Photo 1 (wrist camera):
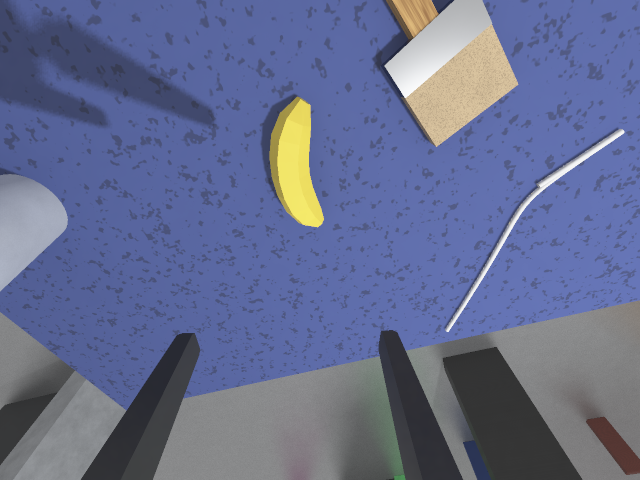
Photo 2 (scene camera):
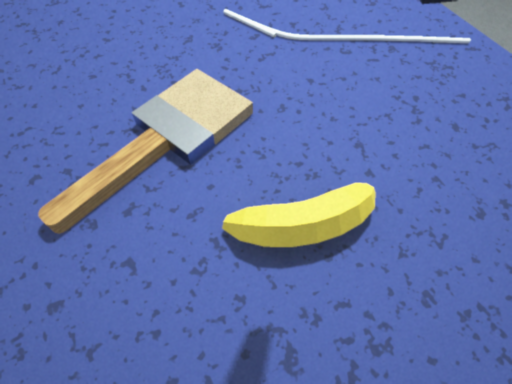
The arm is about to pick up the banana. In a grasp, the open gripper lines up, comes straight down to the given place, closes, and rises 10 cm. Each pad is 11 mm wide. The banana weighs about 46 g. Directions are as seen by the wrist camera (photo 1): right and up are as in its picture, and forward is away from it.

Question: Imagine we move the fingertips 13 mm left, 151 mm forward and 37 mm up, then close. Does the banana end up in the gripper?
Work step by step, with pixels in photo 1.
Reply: Open fingertips: (256, 237) and (329, 237)
Their height above the table: 19 mm
Way in: clear.
Between the pads: nothing. They close 7 mm to the side of it.
Answer: No

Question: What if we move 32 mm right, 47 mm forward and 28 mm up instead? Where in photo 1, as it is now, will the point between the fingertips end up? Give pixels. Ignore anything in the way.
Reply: (361, 253)

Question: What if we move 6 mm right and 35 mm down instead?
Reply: (305, 439)

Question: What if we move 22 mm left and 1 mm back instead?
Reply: (226, 341)

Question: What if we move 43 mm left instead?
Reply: (166, 339)
